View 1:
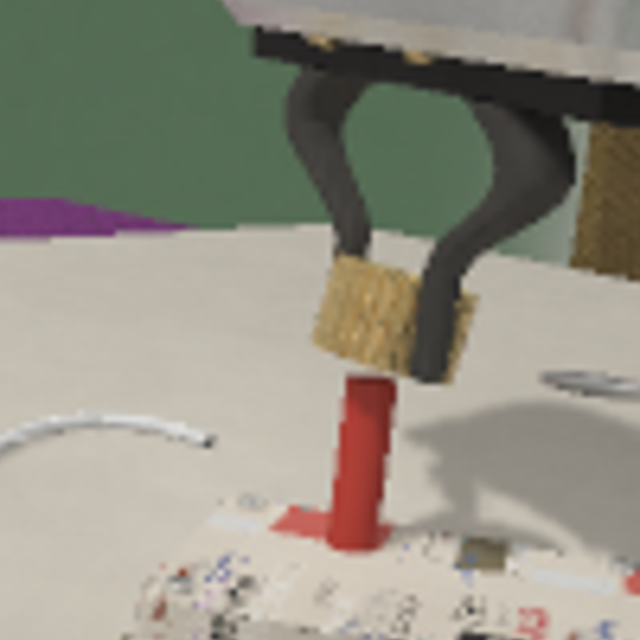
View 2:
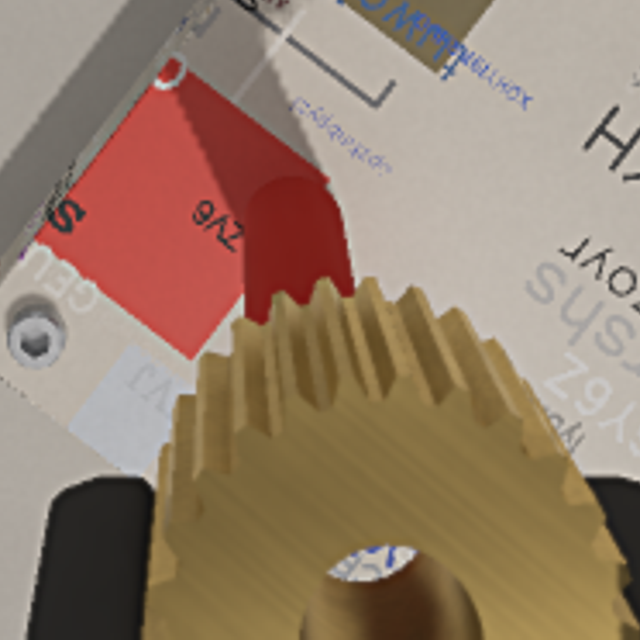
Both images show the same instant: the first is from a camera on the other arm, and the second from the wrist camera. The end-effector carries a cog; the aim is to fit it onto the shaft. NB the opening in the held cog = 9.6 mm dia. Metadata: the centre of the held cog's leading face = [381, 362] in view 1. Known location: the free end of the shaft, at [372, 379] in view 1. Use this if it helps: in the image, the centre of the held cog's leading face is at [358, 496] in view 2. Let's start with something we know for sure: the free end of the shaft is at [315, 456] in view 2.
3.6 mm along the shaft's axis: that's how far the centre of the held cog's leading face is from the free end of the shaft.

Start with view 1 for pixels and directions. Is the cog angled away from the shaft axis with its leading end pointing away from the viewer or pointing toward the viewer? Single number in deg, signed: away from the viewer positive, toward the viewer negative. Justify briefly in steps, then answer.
If it were straight, the cog would be seen about 79° from end-on
It's seen about 84° from end-on
Its rear end leans 84 - 79 = 5° away from the viewer, so its leading end points toward the viewer
Answer: -5

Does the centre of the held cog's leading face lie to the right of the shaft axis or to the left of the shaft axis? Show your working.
Leading end at [381, 362], shaft at [372, 379]
Gap along the axis ≈ 3.6 mm
Pushed straight on, it lands at [378, 382]
Its miss has a component of 6.6 px to the right
Scale that way ≈ 5.71 px/mm
Offset = 6.6 / 5.71 = 1.2 mm
Answer: Right

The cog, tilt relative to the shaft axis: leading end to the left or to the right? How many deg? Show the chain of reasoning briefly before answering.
Leading end at [381, 362]
10 mm back along its center line: [398, 307]
If it were straight, that would be at [388, 306]
The difference has a component of 9.8 px to the right
At about 5.79 px/mm, that's 9.8 / 5.79 = 1.7 mm
Its rear end leans asin(1.7 / 10) = 10° that way, so its leading end points to the left
Answer: 10 degrees left

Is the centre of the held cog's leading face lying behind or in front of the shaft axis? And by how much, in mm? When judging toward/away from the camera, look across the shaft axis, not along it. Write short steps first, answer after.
View 1: leading end at [381, 362], shaft at [372, 379]
View 2: leading end at [358, 496], shaft at [315, 456]
Let g be the gap along the axis, d the offset away from view 1's camera, and s the offset to the right in view 1
s ≈ 1.2 mm
In view 1 it looks 3.1 mm out along the axis: 0.98 g + 0.21 d = 3.1
In view 2 it looks 2.4 mm across the axis (right is positive): -0.81 d + 0.58 s = 2.4
Solving: g = 3.6 mm, d = -2.1 mm
Answer: 2.1 mm in front
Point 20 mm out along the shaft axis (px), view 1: [386, 267]
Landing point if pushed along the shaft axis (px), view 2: [352, 457]

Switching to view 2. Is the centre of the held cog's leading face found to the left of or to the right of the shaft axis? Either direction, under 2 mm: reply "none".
Right
